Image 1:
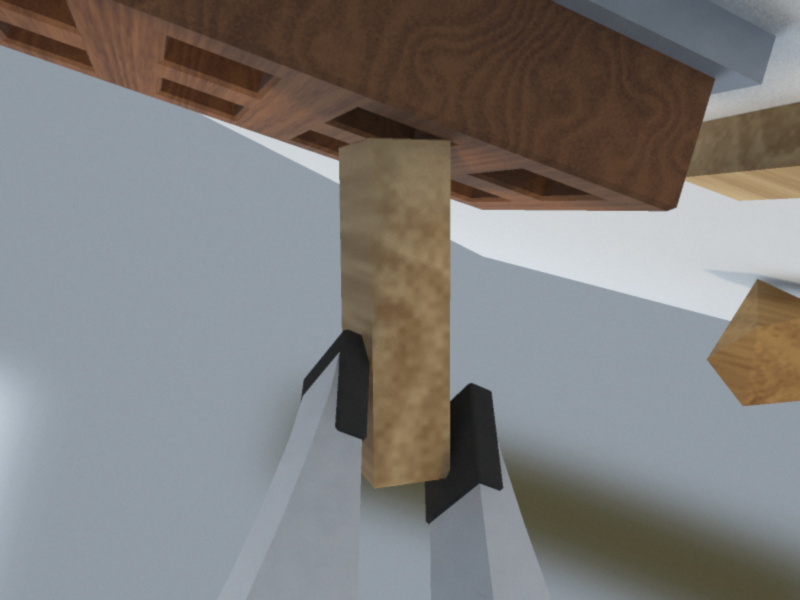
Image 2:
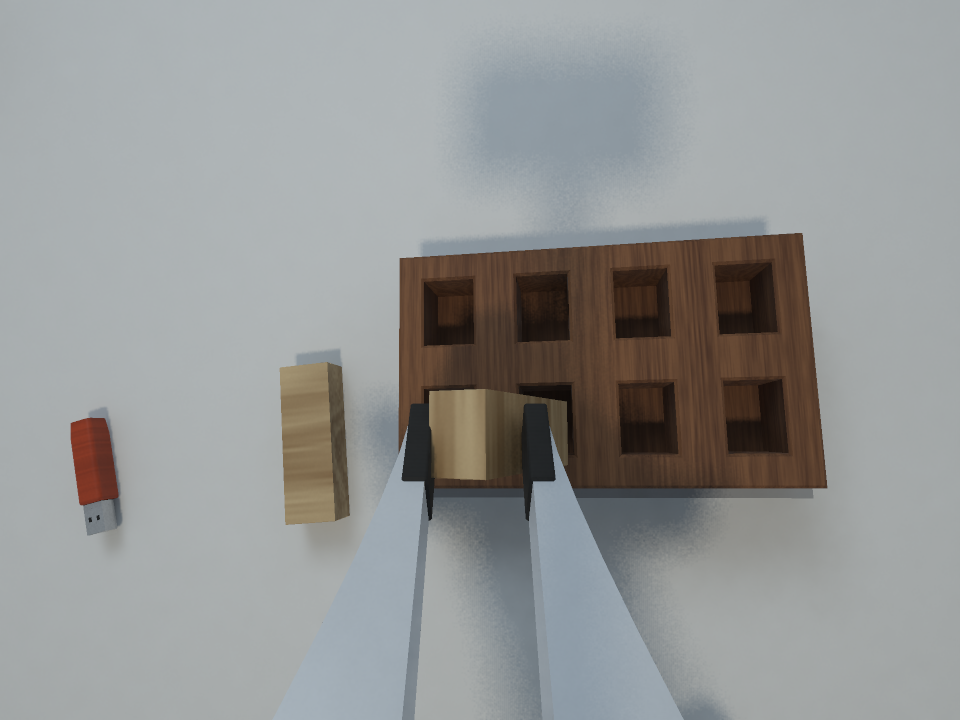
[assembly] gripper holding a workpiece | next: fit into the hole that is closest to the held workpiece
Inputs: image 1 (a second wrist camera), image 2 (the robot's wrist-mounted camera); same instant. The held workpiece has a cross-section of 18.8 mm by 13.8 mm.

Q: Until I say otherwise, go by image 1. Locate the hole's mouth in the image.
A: [387, 133]
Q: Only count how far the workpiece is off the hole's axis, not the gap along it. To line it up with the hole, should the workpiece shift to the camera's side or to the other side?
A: the other side
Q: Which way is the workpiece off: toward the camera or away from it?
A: Toward the camera, 4 mm.
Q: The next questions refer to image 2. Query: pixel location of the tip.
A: [545, 433]
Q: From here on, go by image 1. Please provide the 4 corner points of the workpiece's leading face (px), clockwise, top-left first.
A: [338, 147], [370, 137], [450, 139], [409, 148]
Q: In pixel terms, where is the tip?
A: [391, 143]
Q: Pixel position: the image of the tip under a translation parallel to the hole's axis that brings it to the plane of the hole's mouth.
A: [395, 131]
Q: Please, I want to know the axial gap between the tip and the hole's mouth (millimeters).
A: 2
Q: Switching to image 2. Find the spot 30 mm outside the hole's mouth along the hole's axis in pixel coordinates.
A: [542, 416]
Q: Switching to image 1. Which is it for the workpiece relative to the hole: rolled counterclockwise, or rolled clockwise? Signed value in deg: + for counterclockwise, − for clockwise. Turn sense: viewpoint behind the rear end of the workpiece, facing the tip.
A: -0.8
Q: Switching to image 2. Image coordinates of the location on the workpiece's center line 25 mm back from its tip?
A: [514, 433]
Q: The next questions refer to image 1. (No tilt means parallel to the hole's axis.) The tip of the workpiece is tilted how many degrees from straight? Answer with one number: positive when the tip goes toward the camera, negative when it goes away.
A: +4.7°
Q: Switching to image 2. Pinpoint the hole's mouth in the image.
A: [545, 420]
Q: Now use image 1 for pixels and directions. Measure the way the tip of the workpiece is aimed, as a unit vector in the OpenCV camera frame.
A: [-0.01, -0.99, -0.13]
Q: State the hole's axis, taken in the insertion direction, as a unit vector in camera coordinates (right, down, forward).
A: [0.28, -0.96, -0.03]
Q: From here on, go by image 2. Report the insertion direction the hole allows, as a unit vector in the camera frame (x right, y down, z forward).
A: [0.15, 0.13, 0.98]
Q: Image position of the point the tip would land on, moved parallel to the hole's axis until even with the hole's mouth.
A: [546, 433]
